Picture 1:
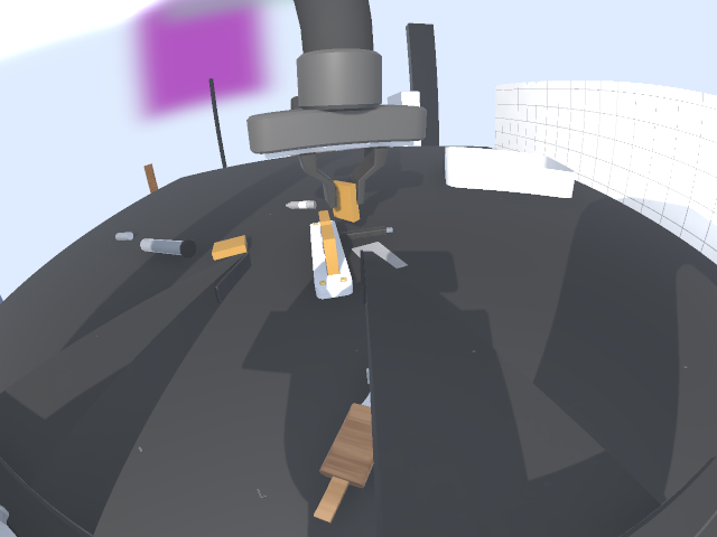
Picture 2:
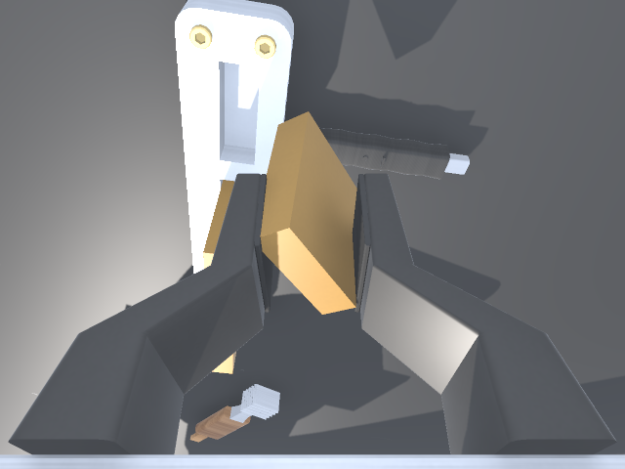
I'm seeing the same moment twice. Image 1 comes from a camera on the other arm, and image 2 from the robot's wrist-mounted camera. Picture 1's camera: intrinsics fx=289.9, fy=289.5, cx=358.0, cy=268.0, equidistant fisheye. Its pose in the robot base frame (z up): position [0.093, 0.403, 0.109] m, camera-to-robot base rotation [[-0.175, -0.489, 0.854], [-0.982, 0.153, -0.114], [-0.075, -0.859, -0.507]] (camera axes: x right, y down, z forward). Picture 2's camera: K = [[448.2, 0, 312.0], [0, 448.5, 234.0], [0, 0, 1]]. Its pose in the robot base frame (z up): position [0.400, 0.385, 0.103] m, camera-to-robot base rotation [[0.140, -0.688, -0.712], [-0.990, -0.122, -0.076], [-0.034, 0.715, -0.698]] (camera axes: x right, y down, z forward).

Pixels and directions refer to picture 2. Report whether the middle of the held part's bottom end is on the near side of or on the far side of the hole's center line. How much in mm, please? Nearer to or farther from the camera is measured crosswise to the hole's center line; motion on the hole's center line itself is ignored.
1.0 mm to the far side

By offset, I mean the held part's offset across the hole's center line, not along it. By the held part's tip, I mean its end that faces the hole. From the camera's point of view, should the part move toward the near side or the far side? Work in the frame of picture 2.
Toward the near side.

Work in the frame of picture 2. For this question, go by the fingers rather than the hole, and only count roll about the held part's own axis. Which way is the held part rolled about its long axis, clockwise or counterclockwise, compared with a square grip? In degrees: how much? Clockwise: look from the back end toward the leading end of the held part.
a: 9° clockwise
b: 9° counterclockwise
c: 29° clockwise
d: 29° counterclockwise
d

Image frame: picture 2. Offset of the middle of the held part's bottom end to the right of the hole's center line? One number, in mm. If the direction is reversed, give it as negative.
+20.8

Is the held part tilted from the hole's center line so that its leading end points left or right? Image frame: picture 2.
Right

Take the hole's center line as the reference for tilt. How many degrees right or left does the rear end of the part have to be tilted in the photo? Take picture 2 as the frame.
2° right.

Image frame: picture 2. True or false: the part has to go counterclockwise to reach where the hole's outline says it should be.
False.

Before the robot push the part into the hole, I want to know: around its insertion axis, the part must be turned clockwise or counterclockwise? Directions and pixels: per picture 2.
Clockwise

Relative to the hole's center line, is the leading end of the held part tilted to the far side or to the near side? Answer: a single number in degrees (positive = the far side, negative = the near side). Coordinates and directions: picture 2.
-4

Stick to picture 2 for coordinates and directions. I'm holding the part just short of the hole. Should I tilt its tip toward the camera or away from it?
Away from the camera.
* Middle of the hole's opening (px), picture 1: [325, 230]
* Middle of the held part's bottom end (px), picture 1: [346, 217]
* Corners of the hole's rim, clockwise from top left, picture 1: [319, 226], [328, 224], [331, 235], [321, 236]
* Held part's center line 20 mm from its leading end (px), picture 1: [343, 197]
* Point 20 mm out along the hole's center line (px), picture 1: [322, 209]
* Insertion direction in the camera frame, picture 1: [0.08, 0.86, 0.51]
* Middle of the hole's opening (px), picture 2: [238, 117]
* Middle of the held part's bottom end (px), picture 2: [321, 160]
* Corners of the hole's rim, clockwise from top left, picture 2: [218, 61], [260, 67], [254, 165], [219, 160]
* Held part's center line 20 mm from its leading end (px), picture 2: [313, 223]
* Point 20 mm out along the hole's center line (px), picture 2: [223, 168]
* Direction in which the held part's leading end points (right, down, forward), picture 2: [0.09, -0.75, 0.66]
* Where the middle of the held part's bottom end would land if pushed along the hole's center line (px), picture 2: [322, 136]
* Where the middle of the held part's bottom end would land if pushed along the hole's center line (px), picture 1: [347, 227]
